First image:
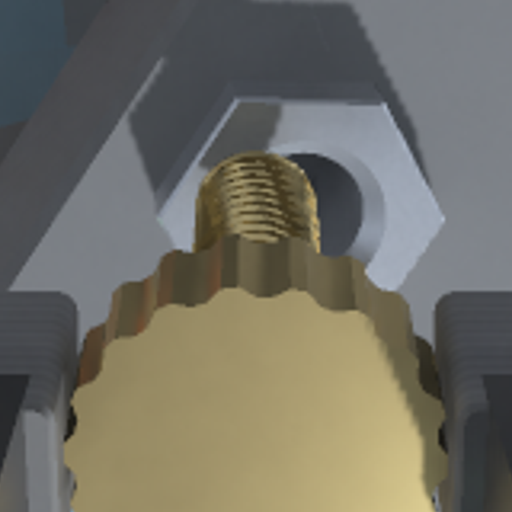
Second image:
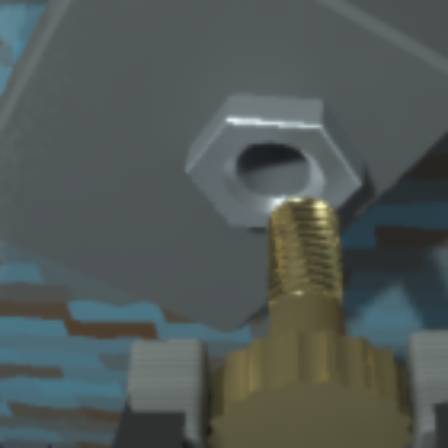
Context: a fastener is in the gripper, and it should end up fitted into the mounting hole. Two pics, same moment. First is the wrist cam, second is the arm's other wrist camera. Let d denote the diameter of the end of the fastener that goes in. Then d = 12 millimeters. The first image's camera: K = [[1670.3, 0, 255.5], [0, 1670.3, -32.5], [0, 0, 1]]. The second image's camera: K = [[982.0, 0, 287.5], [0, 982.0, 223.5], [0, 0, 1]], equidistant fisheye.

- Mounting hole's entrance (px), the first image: (303, 220)
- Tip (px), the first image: (256, 202)
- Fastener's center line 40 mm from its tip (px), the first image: (256, 437)
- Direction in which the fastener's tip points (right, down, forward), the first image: [0.00, -0.31, 0.95]
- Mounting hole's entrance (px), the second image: (272, 179)
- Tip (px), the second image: (302, 220)
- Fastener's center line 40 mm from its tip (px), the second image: (309, 423)
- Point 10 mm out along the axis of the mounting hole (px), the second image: (266, 224)
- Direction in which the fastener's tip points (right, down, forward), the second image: [-0.01, -0.71, 0.70]
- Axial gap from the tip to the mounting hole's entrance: 5 mm
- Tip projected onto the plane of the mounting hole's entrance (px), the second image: (305, 198)
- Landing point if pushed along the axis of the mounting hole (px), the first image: (251, 183)

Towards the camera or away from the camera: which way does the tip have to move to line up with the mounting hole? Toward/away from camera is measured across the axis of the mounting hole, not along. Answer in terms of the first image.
Away

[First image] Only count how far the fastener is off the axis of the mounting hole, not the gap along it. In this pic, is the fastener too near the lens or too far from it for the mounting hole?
Too near

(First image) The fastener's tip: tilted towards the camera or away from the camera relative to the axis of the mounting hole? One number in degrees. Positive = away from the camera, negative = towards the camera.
-2

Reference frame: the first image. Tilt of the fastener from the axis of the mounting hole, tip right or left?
Right

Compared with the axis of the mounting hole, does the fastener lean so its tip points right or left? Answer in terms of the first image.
Right

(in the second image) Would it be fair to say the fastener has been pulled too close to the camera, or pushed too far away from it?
pushed

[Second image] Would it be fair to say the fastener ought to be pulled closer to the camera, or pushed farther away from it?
pulled
